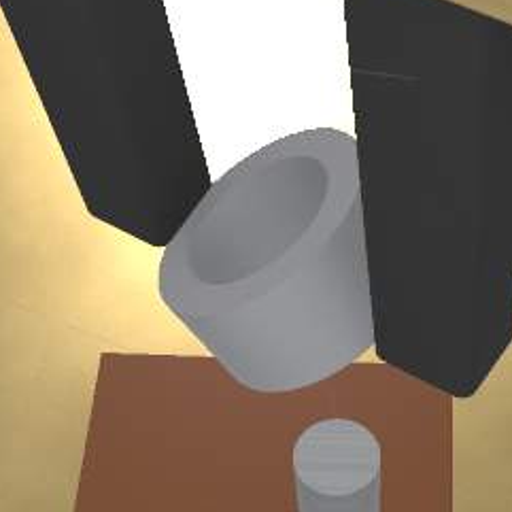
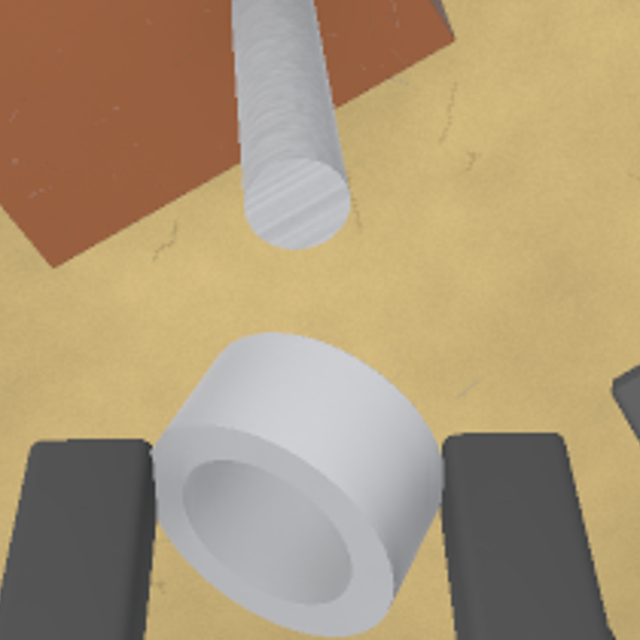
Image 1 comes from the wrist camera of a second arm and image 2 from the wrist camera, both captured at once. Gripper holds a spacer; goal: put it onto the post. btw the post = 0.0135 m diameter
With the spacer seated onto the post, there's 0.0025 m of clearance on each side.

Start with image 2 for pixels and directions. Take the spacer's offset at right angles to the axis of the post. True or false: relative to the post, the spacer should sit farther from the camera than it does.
False
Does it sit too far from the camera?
Yes.
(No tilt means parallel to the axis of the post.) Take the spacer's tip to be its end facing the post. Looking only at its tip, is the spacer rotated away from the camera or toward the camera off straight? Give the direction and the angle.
Toward the camera, 6°
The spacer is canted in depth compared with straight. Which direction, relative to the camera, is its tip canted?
Toward the camera
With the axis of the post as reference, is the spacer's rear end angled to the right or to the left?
left
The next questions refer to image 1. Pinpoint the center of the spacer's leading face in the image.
(320, 301)
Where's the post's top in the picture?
(336, 456)
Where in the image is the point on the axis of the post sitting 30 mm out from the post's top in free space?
(332, 337)
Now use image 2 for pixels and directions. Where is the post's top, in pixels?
(297, 204)
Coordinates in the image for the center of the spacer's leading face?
(325, 434)
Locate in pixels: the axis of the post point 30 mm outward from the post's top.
(316, 357)
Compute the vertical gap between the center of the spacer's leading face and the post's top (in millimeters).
40 mm
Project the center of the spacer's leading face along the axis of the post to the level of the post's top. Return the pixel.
(298, 218)
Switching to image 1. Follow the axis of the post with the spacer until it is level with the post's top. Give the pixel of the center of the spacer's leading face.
(329, 466)
